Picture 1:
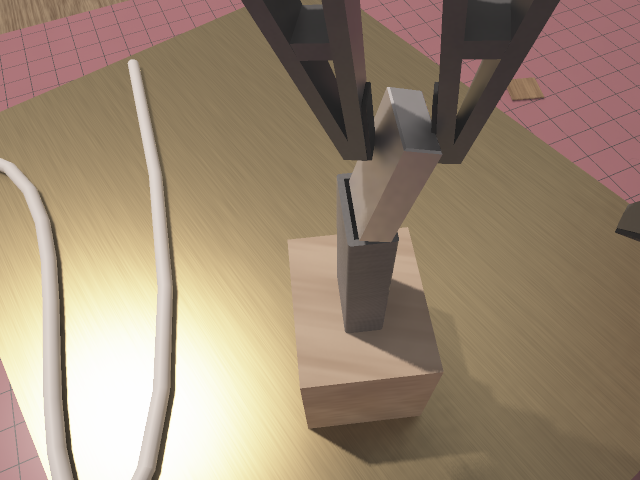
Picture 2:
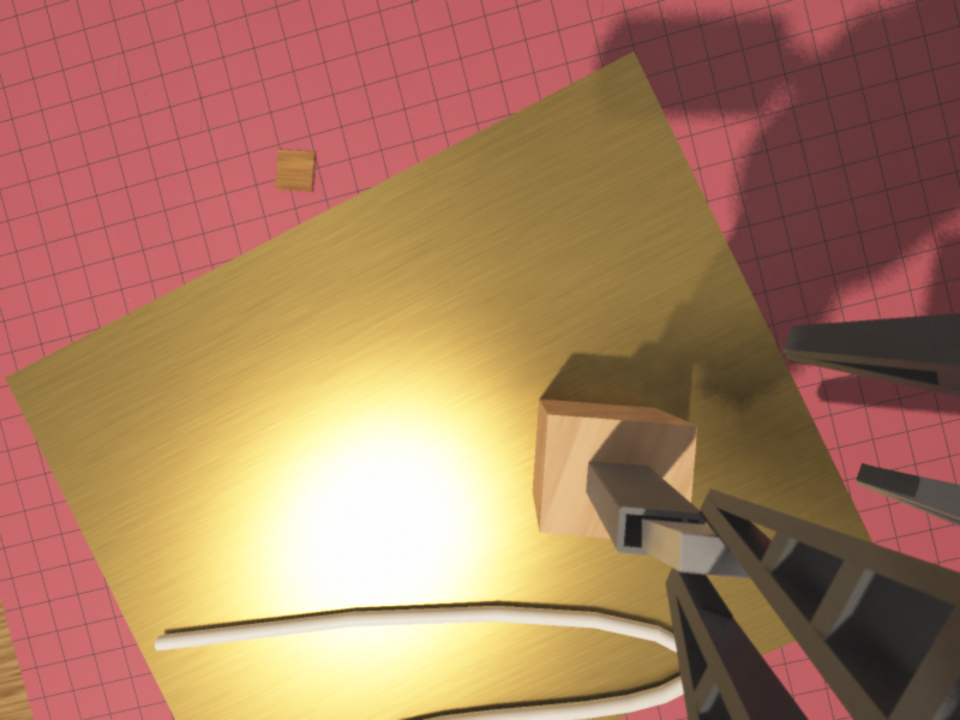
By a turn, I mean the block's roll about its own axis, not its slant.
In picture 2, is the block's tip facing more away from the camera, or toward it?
away
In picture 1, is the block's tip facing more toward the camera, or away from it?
away
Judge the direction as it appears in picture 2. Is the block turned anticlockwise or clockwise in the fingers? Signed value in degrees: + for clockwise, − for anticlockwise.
-17.7
